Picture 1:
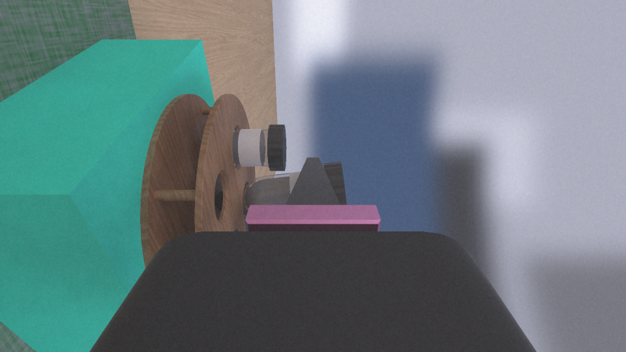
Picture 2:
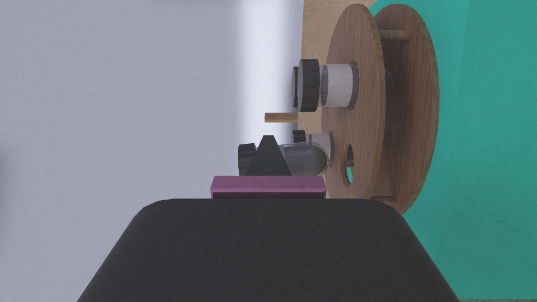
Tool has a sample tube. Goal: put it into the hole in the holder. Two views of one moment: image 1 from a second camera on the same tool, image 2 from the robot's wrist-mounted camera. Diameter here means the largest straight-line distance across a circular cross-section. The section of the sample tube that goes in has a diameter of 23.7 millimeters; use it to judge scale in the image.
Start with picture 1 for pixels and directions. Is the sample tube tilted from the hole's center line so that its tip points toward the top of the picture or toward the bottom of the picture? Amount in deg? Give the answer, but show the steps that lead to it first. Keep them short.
Tip at (245, 200)
50 mm back along its center line: (337, 189)
If it were straight, that would be at (338, 200)
The difference has a component of 10.2 px toward the top of the picture
At about 1.88 px/mm, that's 10.2 / 1.88 = 5.4 mm
Its back end leans asin(5.4 / 50) = 6° that way, so its tip points toward the bottom of the picture
Final answer: Down, 6°
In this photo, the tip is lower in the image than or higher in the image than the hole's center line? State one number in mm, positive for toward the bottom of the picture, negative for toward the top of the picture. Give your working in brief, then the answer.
Tip at (245, 200), hole at (222, 197)
Gap along the axis ≈ 11.4 mm
Pushed straight in, it lands at (223, 200)
Its miss has a component of 2.9 px toward the bottom of the picture
Scale that way ≈ 1.88 px/mm
Offset = 2.9 / 1.88 = 1.5 mm
Final answer: 1.5
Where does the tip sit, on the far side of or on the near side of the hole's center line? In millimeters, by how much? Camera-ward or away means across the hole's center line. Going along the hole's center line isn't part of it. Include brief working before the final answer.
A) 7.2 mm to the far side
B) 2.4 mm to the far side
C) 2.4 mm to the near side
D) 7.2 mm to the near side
Picture 1: tip at (245, 200), hole at (222, 197)
Picture 2: tip at (328, 158), hole at (346, 163)
Let g be the gap along the axis, d the offset away from picture 1's camera, and s the offset downward in picture 1
s ≈ 1.6 mm
In picture 1 it looks 11.6 mm out along the axis: 0.96 g + 0.26 d = 11.6
In picture 2 it looks -2.9 mm across the axis (down is positive): -0.84 d - 0.54 s = -2.9
Solving: g = 11.4 mm, d = 2.4 mm
Final answer: B
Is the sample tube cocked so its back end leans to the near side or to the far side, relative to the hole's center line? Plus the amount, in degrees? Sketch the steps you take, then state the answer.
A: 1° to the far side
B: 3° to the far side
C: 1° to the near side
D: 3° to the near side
If it were straight, the sample tube would be seen about 78° from end-on
It's seen about 75° from end-on
Its back end leans 78 - 75 = 3° to the near side, so its tip points to the far side
Final answer: D
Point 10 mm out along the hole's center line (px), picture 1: (241, 197)
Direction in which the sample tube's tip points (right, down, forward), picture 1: [-0.99, 0.11, 0.05]
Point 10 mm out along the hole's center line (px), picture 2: (330, 163)
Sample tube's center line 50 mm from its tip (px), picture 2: (247, 167)
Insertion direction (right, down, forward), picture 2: [1.00, 0.00, 0.00]
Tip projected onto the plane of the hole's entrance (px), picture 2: (346, 158)
